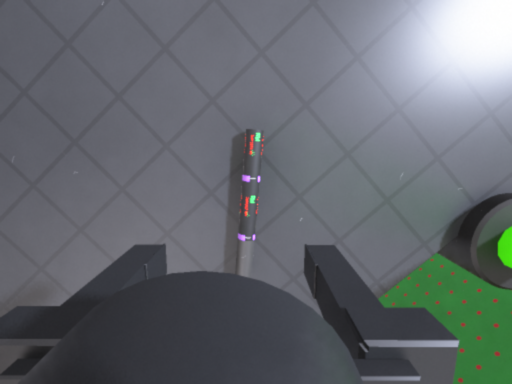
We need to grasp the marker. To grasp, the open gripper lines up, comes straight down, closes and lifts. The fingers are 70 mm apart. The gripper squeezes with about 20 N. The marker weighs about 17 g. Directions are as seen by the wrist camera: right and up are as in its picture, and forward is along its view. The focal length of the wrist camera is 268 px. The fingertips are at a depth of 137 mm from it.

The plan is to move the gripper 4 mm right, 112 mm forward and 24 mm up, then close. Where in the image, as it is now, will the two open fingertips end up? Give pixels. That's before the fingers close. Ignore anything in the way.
[211, 201] and [287, 202]

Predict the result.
It's held firmly, and lifts cleanly.
